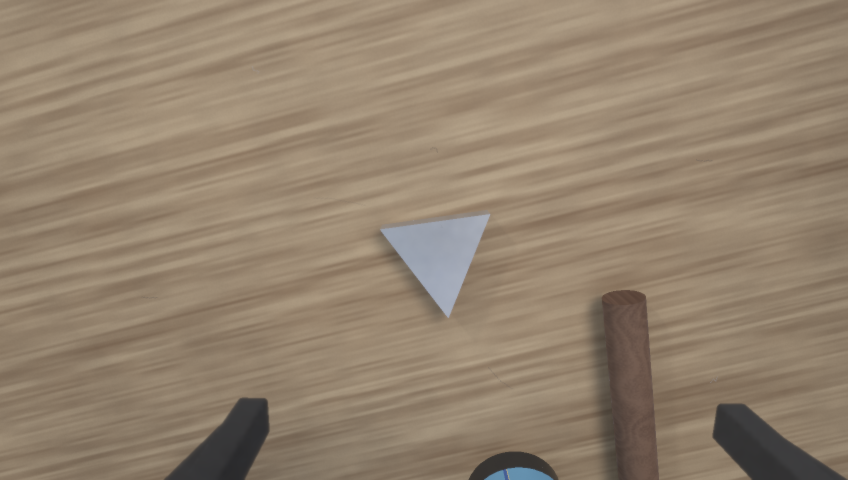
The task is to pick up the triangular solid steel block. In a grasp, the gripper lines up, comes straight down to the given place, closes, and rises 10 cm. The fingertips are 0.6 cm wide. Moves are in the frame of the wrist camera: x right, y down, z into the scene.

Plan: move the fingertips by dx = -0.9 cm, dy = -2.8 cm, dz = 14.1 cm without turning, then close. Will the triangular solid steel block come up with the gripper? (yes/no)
no
